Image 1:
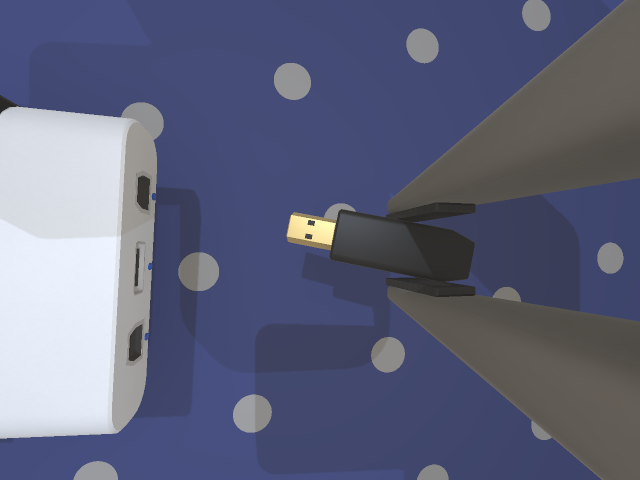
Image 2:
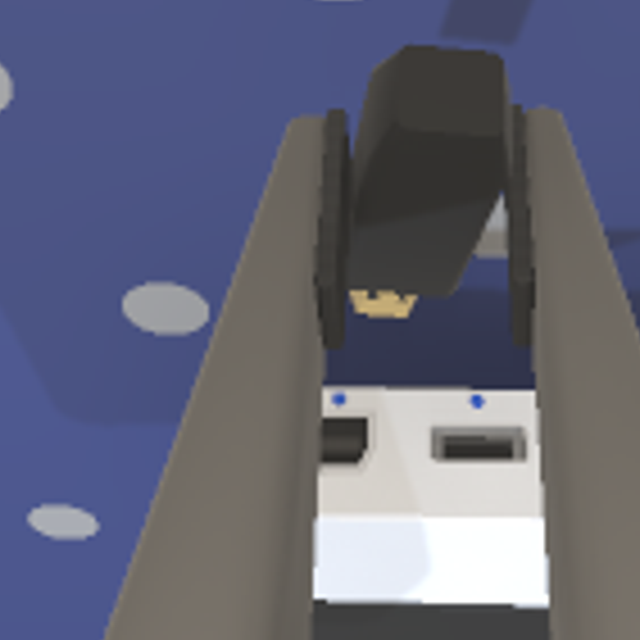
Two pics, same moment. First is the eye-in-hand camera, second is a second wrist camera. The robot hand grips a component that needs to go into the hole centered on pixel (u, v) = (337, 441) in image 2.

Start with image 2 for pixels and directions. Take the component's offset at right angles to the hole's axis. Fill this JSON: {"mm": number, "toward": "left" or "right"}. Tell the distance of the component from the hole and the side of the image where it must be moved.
{"mm": 7, "toward": "left"}
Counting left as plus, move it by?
7 mm
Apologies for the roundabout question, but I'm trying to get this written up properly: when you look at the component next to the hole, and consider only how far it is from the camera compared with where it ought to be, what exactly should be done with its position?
Move it farther from the camera
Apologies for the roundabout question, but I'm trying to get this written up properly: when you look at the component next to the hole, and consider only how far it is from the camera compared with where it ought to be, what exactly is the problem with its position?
It's too close to the camera
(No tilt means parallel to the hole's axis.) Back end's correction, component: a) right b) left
b
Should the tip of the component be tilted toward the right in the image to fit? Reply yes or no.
yes
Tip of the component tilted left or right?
Left
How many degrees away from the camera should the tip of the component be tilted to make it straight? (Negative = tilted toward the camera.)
-15°
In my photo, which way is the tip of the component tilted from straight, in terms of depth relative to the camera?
Away from the camera
